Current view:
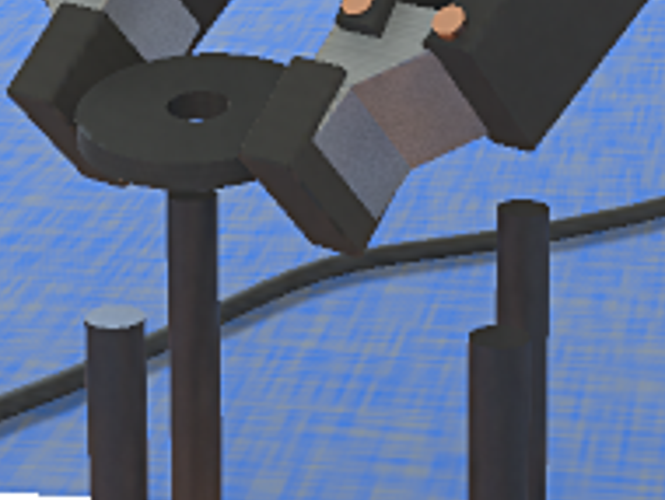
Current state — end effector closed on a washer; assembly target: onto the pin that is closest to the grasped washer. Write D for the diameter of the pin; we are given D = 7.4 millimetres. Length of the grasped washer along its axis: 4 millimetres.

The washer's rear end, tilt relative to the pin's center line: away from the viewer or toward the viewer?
Toward
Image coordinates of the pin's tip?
[191, 193]
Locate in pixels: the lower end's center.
[200, 132]
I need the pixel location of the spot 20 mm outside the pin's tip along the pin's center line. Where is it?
[189, 57]
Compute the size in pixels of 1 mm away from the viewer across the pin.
2.3
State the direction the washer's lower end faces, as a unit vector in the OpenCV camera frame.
[0.05, 0.93, 0.36]
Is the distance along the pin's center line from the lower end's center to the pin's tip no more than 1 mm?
No
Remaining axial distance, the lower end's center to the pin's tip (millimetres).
8 mm
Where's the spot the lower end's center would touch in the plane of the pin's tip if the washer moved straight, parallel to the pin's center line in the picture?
[201, 189]
